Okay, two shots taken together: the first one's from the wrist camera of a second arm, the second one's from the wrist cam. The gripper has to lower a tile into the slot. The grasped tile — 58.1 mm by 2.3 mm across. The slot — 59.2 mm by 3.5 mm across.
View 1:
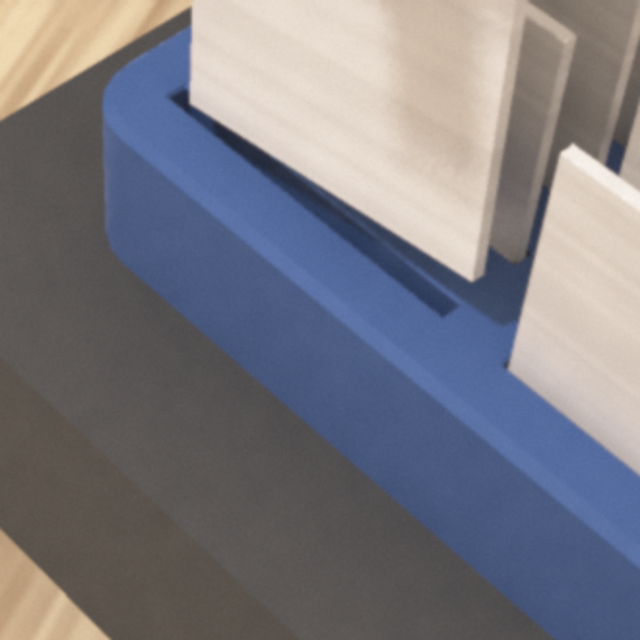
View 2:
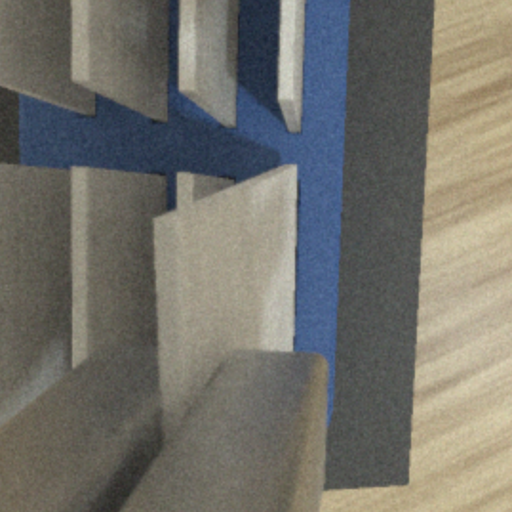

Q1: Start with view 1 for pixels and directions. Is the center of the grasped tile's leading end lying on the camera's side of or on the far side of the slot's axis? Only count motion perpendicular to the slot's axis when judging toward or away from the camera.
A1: Camera's side
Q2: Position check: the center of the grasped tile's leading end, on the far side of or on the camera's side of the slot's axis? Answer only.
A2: Camera's side
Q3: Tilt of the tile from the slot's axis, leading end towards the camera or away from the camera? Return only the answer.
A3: Towards
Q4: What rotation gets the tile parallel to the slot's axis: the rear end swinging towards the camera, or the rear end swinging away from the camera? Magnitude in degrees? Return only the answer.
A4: Towards, 11 deg
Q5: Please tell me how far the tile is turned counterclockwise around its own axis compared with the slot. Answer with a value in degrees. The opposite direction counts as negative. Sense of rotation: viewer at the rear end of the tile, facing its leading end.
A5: 0
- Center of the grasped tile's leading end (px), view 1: (328, 185)
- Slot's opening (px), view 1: (308, 195)
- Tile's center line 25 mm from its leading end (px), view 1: (341, 35)
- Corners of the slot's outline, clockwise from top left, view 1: (168, 96), (185, 85), (460, 303), (443, 315)
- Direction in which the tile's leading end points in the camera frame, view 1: [0.00, 0.72, 0.69]
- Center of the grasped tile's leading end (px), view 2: (289, 287)
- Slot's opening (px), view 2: (287, 300)
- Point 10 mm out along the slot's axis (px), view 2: (286, 309)
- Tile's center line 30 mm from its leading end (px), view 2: (260, 339)
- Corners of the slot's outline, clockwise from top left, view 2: (284, 180), (299, 181), (291, 415), (277, 415)
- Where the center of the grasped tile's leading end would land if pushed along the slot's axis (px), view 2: (290, 283)
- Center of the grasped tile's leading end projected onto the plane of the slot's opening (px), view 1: (325, 213)
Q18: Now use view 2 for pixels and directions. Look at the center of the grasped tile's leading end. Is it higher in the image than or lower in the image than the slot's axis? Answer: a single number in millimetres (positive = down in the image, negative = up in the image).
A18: -4
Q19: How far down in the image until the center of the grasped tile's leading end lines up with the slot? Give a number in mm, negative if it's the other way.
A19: 4
